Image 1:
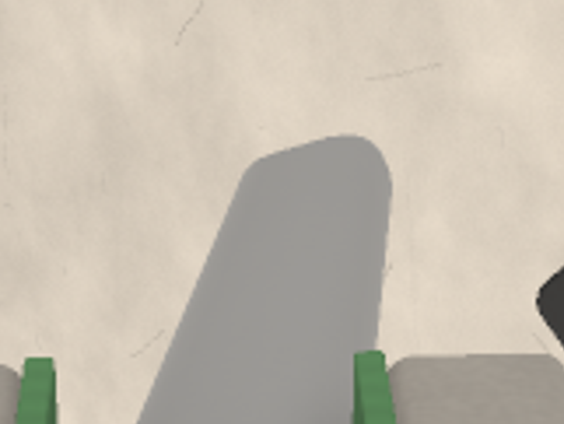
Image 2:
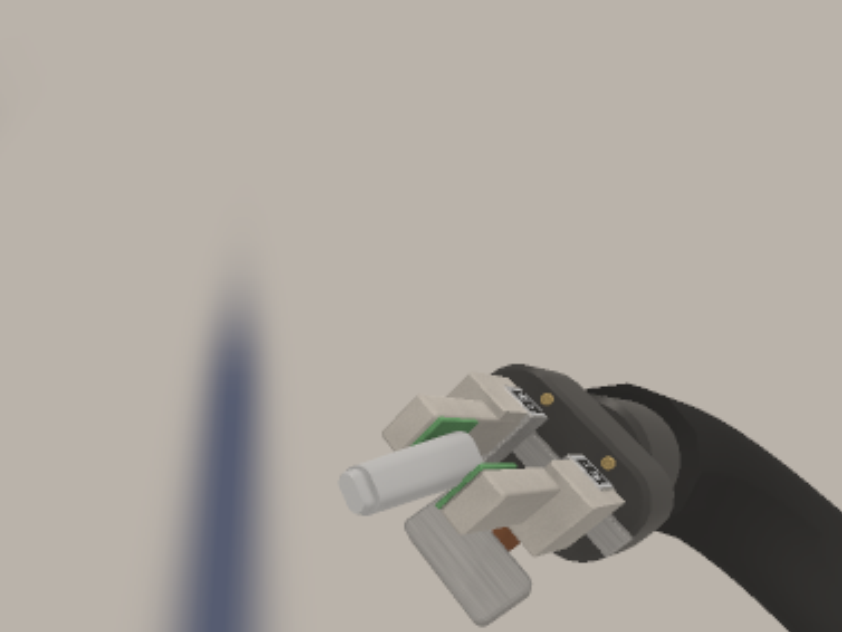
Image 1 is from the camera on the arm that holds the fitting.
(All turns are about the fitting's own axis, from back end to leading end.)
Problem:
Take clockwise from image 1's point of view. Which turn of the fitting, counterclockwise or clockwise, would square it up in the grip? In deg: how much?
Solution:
Clockwise, 18.8 deg
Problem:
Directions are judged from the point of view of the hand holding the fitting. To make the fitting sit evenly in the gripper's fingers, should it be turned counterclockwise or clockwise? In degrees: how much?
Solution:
Clockwise, 18.8 deg
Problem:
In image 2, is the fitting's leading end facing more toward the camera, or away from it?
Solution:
Toward
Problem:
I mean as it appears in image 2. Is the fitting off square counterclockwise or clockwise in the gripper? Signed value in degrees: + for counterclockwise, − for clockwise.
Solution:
-18.8
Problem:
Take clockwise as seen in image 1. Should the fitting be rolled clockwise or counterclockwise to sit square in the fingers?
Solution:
Clockwise
